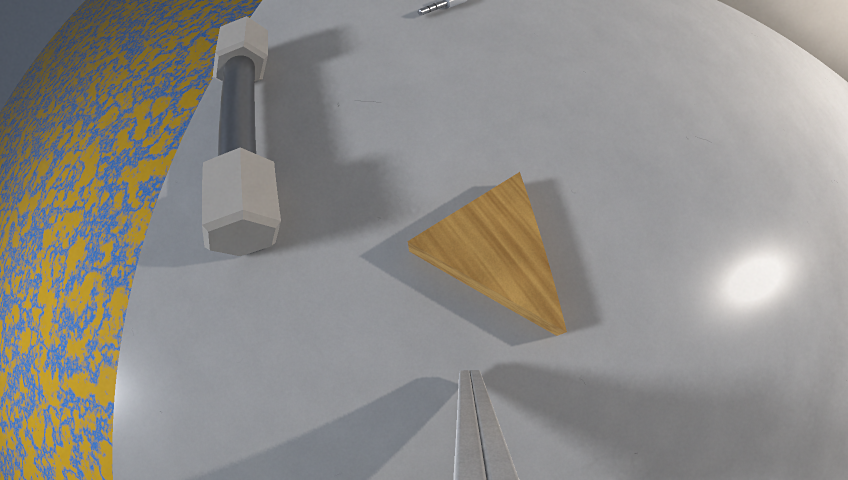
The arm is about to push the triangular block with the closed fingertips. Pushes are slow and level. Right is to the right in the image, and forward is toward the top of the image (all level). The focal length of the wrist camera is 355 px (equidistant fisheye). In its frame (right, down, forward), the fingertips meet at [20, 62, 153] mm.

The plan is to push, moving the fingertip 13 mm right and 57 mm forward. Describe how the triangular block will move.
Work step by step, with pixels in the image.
The push goes from [468, 375] to [491, 257].
In the image, it goes mostly up.
The center of mass is at [497, 249].
The push's line passes through the center of mass.
Pushing up, through the center of mass, slides it with almost no turn.
Answer: It slides along with almost no turn.
